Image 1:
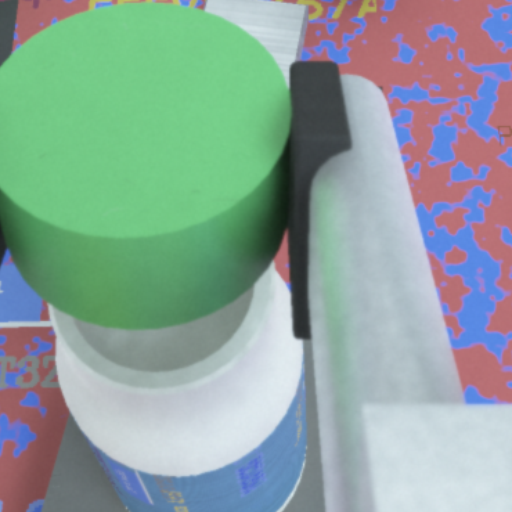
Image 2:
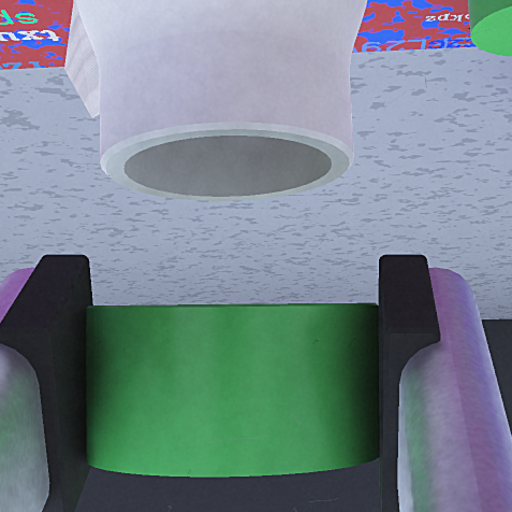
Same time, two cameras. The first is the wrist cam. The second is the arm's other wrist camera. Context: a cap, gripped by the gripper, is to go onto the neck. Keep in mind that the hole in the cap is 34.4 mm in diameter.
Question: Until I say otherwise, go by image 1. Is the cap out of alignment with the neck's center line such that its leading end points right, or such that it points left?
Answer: left
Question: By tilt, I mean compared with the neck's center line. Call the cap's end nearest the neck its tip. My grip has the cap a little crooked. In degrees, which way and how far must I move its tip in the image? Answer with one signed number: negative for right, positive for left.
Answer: -5°
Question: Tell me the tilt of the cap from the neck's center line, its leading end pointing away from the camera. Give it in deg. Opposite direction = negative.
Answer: -9
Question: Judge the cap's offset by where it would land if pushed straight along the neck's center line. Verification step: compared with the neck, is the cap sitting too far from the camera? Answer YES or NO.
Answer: YES
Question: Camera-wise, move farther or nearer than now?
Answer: Nearer
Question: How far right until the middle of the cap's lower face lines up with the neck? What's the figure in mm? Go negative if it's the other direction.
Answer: -1
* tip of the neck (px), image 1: (160, 280)
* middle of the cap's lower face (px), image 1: (147, 206)
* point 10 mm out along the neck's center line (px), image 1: (152, 250)
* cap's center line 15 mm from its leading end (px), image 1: (138, 132)
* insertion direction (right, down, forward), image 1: [0.05, 0.55, 0.83]
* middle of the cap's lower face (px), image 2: (234, 304)
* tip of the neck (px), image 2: (228, 168)
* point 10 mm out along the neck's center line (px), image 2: (231, 243)
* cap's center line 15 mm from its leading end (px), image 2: (234, 421)
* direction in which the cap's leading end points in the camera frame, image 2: [-0.01, -1.00, 0.04]
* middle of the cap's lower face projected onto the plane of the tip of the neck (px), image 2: (230, 175)
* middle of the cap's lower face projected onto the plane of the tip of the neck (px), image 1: (162, 261)
